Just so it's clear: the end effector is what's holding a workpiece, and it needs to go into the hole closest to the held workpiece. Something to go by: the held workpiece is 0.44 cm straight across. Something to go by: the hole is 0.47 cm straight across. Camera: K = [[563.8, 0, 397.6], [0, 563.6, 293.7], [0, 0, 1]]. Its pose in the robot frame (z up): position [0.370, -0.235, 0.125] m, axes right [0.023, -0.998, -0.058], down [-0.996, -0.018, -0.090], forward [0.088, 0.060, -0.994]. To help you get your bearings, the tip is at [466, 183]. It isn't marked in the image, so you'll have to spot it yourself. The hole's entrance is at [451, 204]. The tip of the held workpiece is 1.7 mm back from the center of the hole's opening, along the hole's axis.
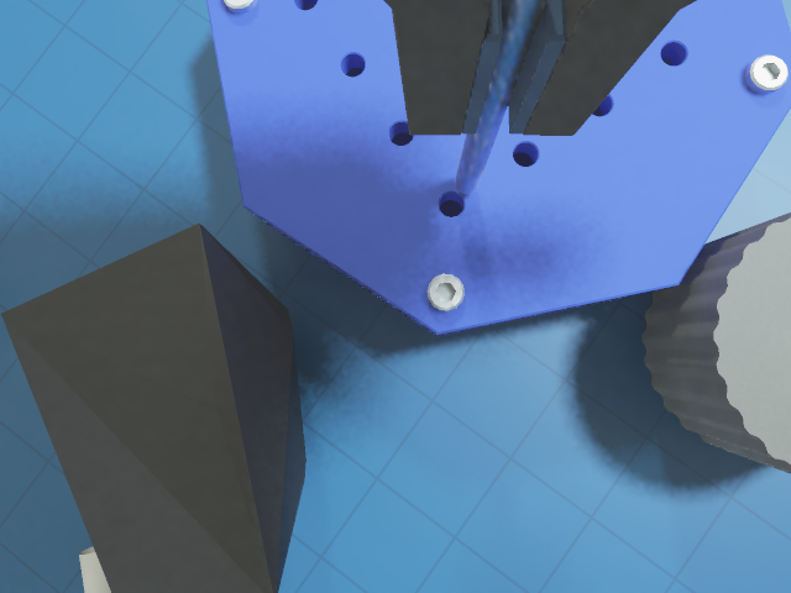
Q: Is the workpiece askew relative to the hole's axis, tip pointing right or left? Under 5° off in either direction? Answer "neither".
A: neither
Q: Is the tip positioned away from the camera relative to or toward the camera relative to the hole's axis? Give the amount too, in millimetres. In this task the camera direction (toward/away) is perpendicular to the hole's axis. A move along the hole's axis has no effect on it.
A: away, 3.9 mm
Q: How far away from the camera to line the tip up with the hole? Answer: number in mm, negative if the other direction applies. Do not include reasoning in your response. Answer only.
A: -3.9
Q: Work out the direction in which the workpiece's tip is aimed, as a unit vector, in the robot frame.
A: [-0.10, 0.05, -0.99]
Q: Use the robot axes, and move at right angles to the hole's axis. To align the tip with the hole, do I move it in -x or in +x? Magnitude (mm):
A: -x, 3.5 mm
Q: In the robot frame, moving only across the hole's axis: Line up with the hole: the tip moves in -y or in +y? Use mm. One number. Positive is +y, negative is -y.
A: 2.6
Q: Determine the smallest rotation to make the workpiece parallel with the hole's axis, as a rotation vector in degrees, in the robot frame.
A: [-3, -5, 0]
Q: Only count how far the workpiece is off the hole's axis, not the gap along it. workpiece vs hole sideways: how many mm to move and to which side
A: 2.0 mm, left
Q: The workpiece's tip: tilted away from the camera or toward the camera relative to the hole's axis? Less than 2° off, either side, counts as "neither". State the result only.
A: toward
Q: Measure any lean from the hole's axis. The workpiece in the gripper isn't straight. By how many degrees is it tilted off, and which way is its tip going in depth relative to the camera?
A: 5.9°, tip toward the camera
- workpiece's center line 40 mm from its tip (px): [507, 51]
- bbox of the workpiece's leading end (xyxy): [454, 172, 478, 194]
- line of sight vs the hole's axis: 14.3°
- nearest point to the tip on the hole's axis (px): [451, 202]
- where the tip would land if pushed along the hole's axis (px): [465, 186]
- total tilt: 6.3°
